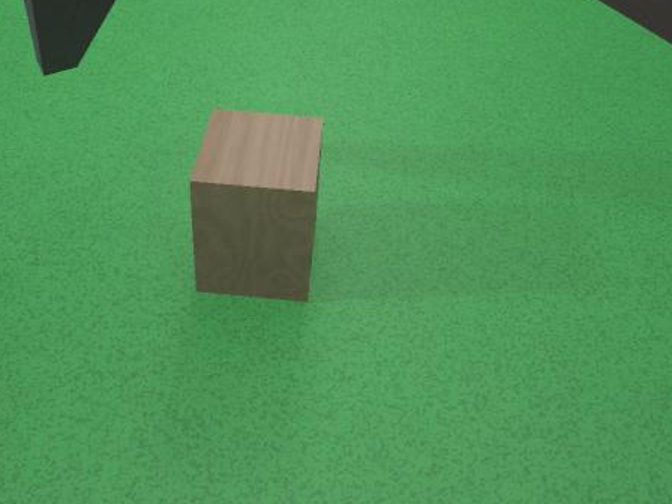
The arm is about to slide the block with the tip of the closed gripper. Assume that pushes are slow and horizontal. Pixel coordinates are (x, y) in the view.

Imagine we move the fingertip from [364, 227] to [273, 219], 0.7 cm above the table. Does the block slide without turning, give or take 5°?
No
